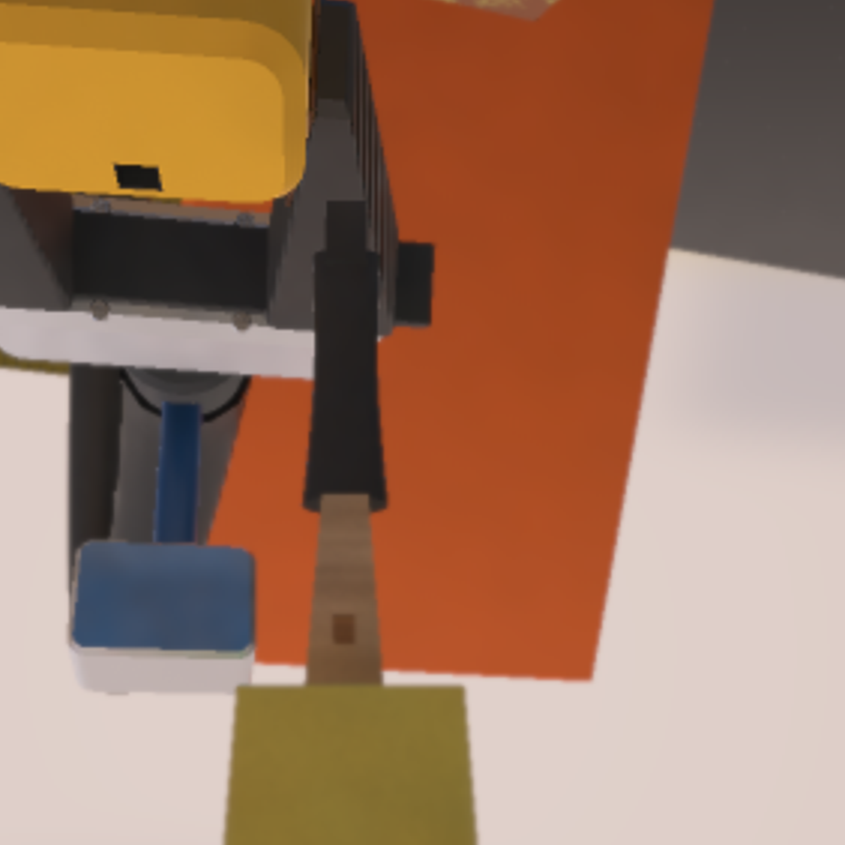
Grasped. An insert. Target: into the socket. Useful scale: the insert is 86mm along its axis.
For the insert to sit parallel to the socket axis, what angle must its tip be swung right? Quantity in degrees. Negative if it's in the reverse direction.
-2
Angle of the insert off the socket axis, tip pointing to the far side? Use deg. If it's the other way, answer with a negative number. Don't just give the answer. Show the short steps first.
If it were straight, the insert would be seen about 50° from end-on
It's seen about 30° from end-on
Its rear end leans 50 - 30 = 20° to the near side, so its tip points to the far side
=> 20
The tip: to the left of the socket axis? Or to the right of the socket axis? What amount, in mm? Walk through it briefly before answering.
Tip at [346, 213], socket at [138, 177]
Gap along the axis ≈ 9.6 mm
Pushed straight in, it lands at [349, 146]
Its miss has a component of 208.3 px right
Scale that way ≈ 8.24 px/mm
Offset = 208.3 / 8.24 = 25.3 mm
=> Right, 25.3 mm
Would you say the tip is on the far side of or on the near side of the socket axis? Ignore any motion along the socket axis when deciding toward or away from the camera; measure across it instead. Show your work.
Tip at [346, 213], socket at [138, 177]
Gap along the axis ≈ 9.6 mm
Pushed straight in, it lands at [349, 146]
Its miss has a component of 62.4 px to the near side
Scale that way ≈ 6.05 px/mm
Offset = 62.4 / 6.05 = 10.3 mm
=> Near side
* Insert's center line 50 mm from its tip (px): [345, 528]
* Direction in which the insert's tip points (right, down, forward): [0.00, -0.81, 0.58]
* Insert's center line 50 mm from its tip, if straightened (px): [330, 620]
